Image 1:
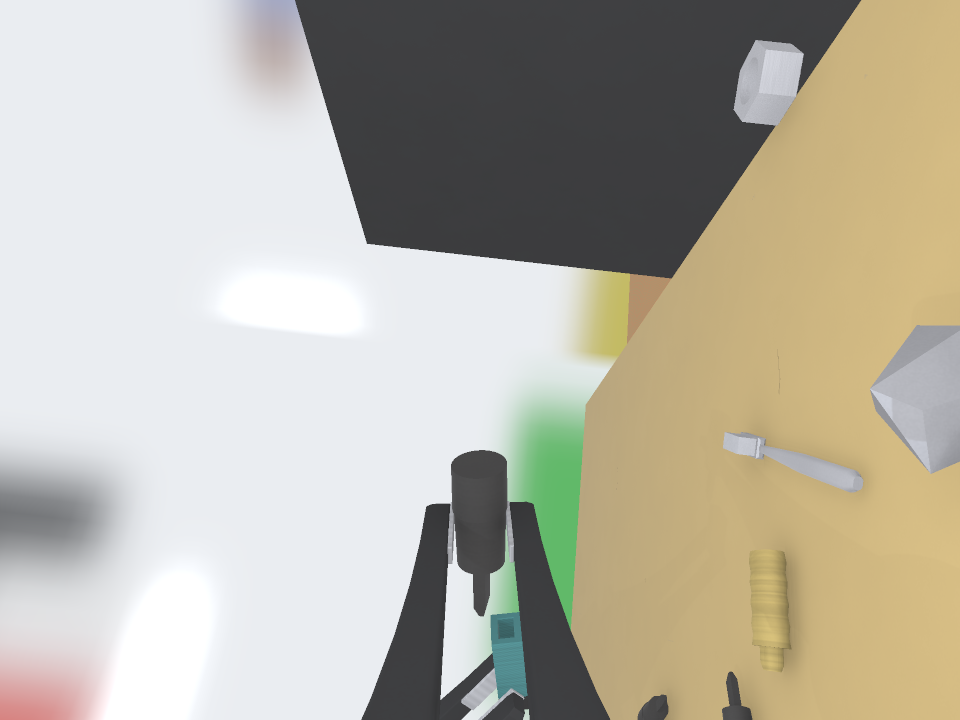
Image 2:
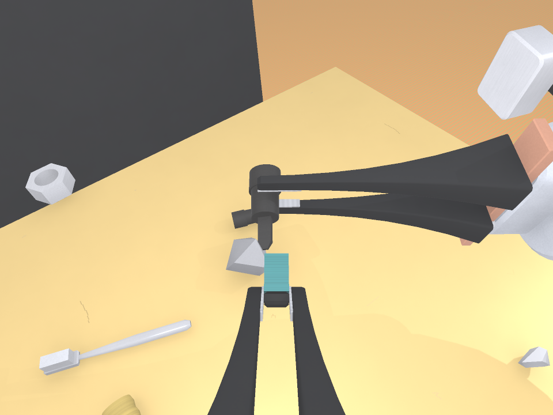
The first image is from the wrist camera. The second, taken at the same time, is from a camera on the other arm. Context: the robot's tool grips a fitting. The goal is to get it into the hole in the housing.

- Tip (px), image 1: (482, 613)
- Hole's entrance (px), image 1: (505, 627)
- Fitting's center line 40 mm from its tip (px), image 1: (479, 486)
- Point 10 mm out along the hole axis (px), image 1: (502, 597)
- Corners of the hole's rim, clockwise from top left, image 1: (497, 619), (512, 617), (514, 636), (498, 638)
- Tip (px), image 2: (265, 249)
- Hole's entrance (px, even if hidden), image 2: (276, 256)
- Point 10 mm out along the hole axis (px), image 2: (276, 237)
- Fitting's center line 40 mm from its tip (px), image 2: (265, 182)
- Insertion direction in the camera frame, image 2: [0.00, 0.89, -0.45]
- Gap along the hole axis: 1.2 mm
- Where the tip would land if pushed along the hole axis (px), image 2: (265, 251)
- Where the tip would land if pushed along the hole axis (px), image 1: (482, 616)
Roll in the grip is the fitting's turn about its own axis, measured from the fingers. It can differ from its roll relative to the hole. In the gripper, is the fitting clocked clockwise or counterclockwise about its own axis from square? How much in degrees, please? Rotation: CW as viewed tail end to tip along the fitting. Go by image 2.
Clockwise, 12 degrees
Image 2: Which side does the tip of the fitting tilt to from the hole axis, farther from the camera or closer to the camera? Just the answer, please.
Closer
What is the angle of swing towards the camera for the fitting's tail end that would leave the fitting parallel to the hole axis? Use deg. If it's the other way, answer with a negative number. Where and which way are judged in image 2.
5
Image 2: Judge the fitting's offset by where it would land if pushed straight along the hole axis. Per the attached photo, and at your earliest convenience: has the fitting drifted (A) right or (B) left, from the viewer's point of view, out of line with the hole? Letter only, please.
B
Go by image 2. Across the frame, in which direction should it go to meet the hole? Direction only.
right
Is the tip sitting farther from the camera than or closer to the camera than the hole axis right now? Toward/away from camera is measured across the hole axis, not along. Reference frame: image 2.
Closer
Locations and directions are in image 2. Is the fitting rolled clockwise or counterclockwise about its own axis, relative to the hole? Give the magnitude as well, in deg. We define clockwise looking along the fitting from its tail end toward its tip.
Clockwise, 12 degrees
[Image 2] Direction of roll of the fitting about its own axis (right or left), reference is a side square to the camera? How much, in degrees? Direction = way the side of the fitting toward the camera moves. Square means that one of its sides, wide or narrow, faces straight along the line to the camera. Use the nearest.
Unclear from this view: probably between 35 degrees left and 1 degree left. I'd look again from closer, or from another side.
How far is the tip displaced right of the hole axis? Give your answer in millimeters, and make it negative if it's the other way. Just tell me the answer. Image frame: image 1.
-6.1
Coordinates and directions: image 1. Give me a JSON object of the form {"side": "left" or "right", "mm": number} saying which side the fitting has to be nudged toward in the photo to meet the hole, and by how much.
{"side": "right", "mm": 6.1}
